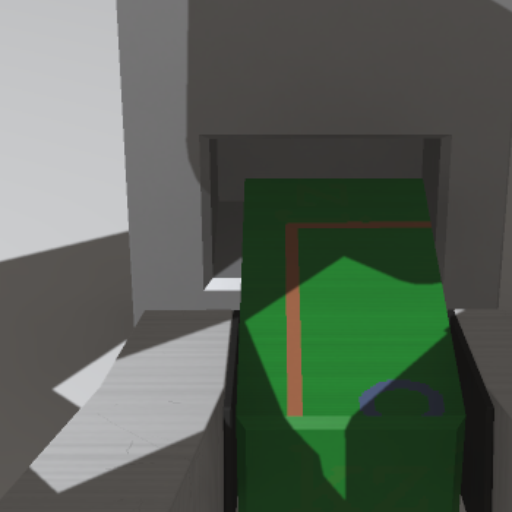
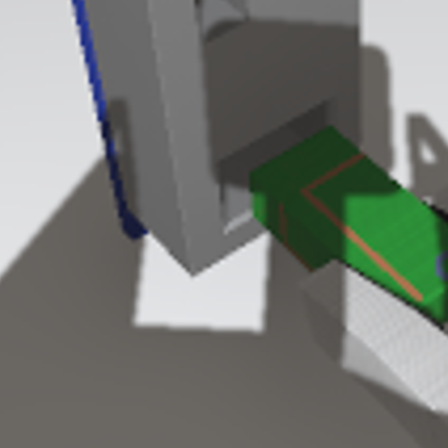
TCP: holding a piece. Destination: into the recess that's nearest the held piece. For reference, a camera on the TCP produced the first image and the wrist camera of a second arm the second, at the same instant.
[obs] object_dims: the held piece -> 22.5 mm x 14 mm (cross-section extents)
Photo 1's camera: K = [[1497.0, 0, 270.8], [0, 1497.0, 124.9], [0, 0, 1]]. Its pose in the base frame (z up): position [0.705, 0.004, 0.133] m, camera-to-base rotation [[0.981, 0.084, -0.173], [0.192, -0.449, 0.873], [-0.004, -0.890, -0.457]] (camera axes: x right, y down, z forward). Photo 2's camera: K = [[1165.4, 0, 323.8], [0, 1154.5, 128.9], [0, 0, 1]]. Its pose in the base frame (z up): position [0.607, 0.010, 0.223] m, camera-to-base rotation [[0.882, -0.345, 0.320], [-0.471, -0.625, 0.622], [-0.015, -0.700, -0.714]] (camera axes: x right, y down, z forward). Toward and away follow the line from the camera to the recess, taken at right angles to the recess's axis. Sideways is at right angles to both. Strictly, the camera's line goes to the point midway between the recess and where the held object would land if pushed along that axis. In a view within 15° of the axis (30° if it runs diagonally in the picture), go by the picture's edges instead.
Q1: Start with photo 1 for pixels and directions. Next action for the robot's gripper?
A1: It's lined up and straight, so slide it straight in.
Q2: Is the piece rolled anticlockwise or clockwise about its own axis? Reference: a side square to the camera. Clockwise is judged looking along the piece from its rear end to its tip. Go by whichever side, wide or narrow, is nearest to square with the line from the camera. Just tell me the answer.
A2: clockwise
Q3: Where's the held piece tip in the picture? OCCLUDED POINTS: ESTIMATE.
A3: (332, 222)
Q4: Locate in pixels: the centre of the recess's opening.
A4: (324, 214)
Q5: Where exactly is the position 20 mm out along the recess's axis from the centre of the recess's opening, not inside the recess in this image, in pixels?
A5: (328, 300)
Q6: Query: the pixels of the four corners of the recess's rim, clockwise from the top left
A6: (208, 143), (442, 142), (434, 282), (212, 282)
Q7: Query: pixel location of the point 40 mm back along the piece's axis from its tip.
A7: (345, 417)
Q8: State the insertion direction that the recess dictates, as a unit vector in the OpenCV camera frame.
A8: [0.00, -0.46, 0.89]
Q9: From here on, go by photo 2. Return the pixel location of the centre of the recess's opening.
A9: (279, 164)
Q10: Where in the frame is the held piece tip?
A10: (289, 167)
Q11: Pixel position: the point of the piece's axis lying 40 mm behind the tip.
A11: (410, 279)
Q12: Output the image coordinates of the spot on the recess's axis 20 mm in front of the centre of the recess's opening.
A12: (336, 217)
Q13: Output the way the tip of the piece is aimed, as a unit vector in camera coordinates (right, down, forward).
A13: [-0.63, -0.55, 0.55]
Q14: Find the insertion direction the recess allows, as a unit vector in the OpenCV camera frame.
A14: [-0.63, -0.55, 0.55]
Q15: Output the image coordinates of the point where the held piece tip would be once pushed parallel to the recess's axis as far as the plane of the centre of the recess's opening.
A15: (283, 162)
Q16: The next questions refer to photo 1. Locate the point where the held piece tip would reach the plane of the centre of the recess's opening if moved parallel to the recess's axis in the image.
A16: (332, 213)
